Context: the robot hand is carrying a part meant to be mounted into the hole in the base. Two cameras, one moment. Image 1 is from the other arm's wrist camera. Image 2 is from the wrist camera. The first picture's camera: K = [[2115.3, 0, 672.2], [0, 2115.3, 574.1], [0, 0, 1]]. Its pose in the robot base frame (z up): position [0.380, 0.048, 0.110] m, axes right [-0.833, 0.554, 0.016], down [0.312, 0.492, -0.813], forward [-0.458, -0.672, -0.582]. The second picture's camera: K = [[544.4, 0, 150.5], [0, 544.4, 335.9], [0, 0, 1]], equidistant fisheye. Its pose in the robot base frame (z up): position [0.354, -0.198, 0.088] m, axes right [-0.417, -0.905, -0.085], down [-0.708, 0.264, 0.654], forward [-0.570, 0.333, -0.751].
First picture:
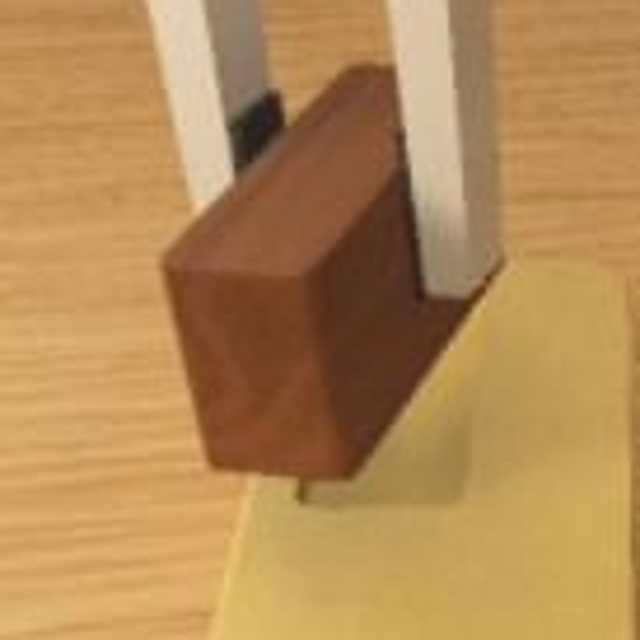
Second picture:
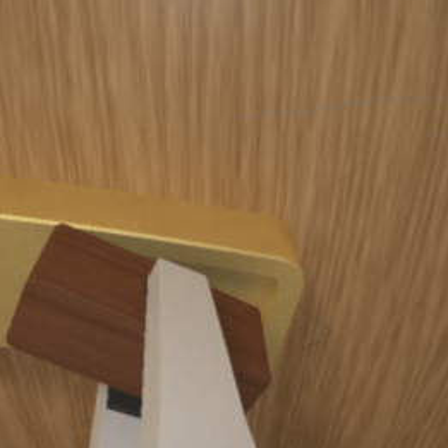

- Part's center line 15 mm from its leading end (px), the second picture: (143, 330)
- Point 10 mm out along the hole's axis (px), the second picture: (164, 315)
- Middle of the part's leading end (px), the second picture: (148, 295)
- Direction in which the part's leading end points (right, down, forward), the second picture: [0.07, -0.59, 0.81]
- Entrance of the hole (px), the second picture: (166, 291)

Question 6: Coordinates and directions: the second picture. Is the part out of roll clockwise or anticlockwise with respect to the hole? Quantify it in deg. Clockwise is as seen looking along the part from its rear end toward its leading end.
Clockwise, 17°

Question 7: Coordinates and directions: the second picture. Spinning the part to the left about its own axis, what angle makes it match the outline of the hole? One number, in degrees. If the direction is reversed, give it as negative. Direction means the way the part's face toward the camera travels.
17
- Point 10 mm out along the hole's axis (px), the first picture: (391, 313)
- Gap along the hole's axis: 6.6 mm

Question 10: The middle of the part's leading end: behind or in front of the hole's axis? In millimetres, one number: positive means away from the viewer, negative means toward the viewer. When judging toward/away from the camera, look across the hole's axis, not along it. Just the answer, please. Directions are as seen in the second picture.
-3.0

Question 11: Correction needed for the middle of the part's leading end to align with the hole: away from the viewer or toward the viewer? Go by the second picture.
Away
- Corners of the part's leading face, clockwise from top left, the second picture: (57, 219), (263, 309), (227, 361), (33, 281)
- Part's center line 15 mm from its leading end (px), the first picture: (346, 244)
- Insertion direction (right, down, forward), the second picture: [0.09, -0.65, 0.75]

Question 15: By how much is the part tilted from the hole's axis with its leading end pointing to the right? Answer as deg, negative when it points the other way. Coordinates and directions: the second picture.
0
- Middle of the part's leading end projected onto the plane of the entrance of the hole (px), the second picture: (150, 279)

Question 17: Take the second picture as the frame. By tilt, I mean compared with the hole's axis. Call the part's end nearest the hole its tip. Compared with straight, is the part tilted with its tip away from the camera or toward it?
It's tilted with its tip away from the camera.
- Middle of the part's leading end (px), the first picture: (367, 357)
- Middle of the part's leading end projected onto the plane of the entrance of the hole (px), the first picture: (370, 403)
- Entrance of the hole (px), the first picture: (396, 384)

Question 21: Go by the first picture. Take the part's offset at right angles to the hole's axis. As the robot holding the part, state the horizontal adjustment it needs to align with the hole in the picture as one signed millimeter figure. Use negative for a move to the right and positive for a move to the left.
-3.4 mm

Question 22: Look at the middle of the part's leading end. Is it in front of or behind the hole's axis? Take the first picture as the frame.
In front
